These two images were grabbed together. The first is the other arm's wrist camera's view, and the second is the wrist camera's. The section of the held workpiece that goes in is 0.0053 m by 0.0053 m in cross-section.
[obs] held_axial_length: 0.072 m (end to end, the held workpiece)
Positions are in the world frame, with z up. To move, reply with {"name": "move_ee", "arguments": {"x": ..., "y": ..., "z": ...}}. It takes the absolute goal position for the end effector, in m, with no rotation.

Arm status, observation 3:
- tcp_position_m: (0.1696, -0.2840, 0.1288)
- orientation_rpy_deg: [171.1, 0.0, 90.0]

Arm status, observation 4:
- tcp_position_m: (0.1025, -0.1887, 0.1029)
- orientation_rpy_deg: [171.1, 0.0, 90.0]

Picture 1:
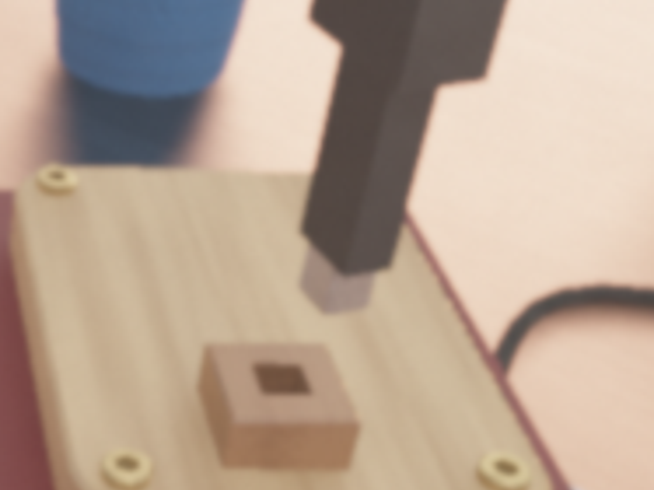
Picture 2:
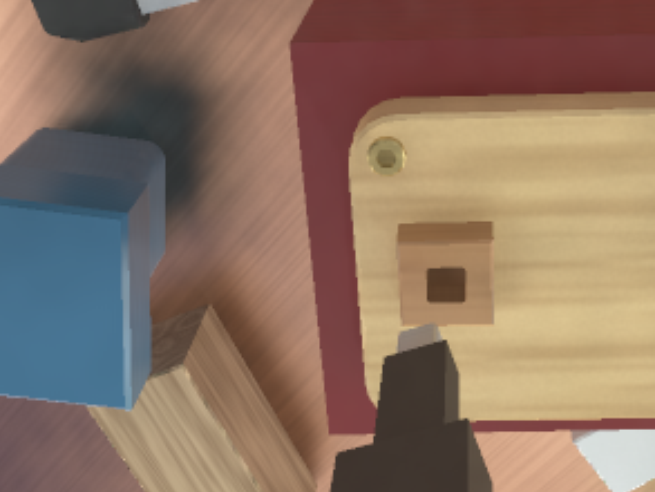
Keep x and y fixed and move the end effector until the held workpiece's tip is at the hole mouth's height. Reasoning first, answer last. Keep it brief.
Now at (0.1025, -0.1887, 0.1029)
Move by (0.0000, 0.0000, -0.0126)
x: 0.1025 + 0.0000 = 0.1025
y: -0.1887 + 0.0000 = -0.1887
z: 0.1029 - 0.0126 = 0.0903
Answer: {"name": "move_ee", "arguments": {"x": 0.1025, "y": -0.1887, "z": 0.0903}}

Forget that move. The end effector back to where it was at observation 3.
{"name": "move_ee", "arguments": {"x": 0.1696, "y": -0.2840, "z": 0.1288}}
